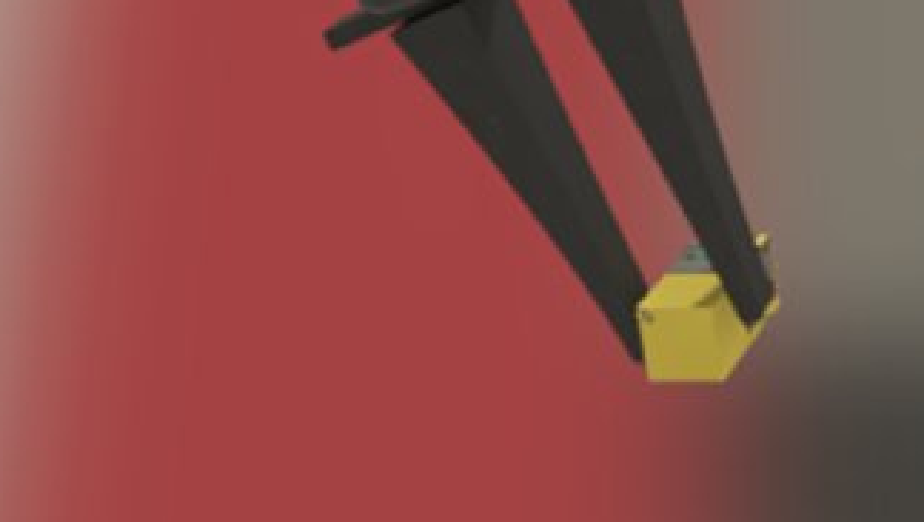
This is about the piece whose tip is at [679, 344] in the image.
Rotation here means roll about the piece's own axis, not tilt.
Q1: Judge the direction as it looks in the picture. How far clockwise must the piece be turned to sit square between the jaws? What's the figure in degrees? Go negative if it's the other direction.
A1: -17.7
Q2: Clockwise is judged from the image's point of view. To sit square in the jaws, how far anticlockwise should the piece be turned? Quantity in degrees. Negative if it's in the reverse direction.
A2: +17.7
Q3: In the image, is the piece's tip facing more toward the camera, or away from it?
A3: Toward
